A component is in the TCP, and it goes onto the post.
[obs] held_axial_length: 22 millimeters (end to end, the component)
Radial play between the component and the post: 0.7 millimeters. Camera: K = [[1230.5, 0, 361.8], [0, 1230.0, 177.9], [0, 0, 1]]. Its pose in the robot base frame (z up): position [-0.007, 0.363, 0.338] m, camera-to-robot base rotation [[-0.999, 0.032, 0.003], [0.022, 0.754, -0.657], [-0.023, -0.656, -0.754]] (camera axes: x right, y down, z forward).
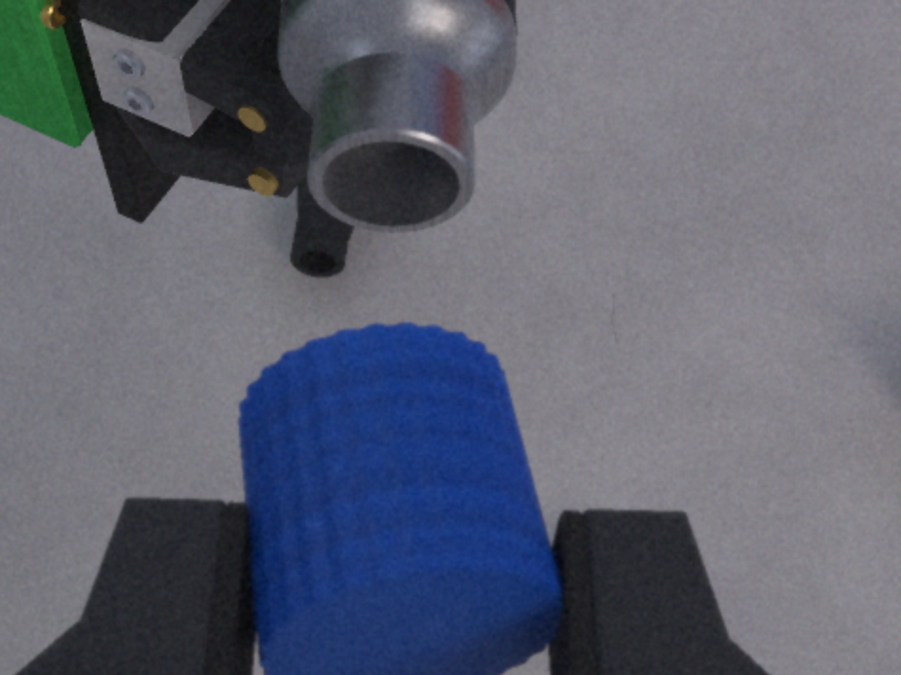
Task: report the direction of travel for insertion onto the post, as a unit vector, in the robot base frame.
[-0.07, -1.00, 0.05]
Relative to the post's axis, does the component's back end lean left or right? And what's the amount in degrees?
right, 11°
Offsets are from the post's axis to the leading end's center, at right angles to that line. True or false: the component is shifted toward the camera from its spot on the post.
True
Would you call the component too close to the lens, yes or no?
Yes
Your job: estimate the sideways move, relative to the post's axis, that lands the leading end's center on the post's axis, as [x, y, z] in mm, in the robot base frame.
[-0.5, -0.3, -7.0]
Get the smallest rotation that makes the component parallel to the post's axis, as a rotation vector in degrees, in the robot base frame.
[-5, 0, -11]
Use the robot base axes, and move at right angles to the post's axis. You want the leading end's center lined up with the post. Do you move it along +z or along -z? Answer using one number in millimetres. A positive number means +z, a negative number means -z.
-7.0
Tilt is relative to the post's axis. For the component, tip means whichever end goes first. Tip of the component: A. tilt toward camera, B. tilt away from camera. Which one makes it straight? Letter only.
A
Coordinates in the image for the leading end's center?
(373, 404)
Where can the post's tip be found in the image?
(390, 185)
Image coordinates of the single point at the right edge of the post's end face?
(474, 189)
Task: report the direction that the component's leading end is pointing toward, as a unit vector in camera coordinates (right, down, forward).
[-0.14, -0.72, 0.68]
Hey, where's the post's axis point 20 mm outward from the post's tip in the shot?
(383, 340)
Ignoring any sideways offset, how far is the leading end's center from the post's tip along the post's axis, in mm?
30.9 mm
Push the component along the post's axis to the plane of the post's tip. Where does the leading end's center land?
(386, 145)
